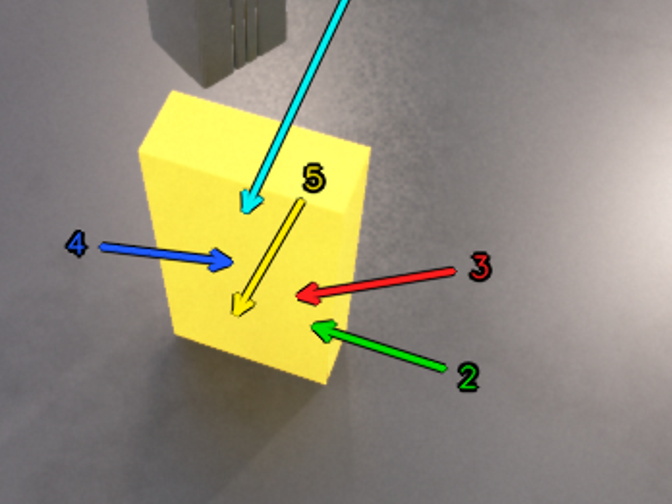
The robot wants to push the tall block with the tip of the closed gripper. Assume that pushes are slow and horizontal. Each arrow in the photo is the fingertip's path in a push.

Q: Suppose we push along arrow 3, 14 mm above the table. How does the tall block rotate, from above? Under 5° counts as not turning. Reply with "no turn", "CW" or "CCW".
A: CW
